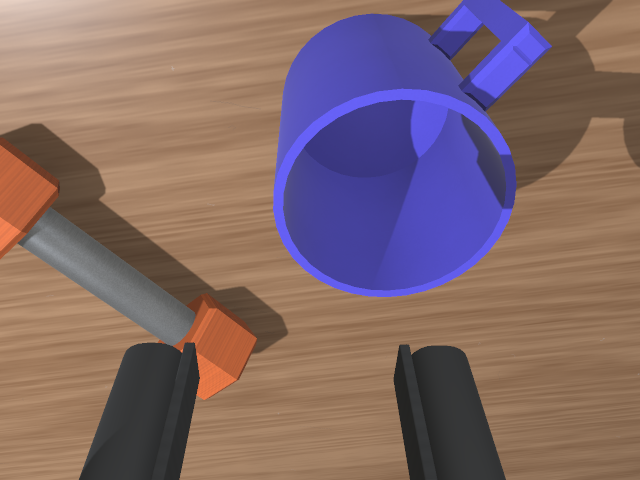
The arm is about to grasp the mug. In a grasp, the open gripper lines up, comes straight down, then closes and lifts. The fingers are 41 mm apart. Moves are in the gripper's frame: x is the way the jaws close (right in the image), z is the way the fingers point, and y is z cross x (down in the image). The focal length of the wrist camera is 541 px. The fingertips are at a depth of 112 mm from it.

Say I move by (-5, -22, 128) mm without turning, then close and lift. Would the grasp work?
No.

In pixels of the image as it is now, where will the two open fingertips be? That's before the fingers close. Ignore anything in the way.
(234, 58) and (343, 61)
